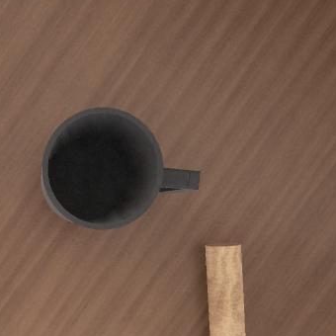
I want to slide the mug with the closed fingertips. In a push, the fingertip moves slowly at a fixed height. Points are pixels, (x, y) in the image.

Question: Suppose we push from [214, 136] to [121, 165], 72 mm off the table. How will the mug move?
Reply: It slides along with almost no turn.
